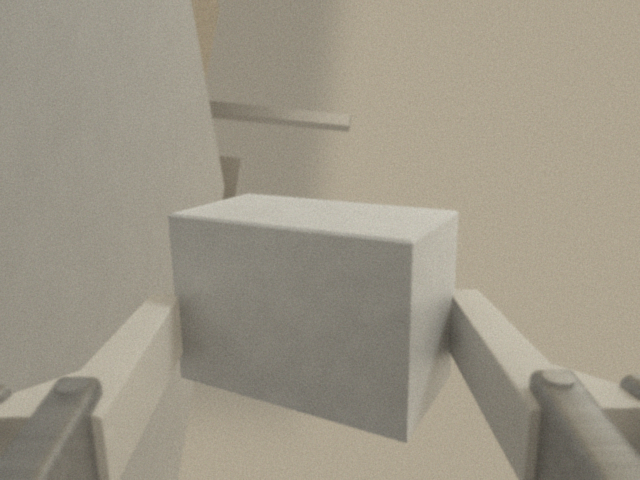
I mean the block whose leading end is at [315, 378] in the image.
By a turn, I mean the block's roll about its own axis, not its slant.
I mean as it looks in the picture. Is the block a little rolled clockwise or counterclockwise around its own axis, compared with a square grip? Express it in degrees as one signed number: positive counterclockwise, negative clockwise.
-29
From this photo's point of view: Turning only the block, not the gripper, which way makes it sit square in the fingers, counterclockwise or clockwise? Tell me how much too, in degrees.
counterclockwise, 29°
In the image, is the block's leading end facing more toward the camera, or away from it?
away
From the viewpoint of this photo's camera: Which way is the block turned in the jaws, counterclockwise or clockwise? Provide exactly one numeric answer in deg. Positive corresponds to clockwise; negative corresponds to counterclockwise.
+29
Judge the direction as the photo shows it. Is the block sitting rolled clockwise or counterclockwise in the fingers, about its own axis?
clockwise
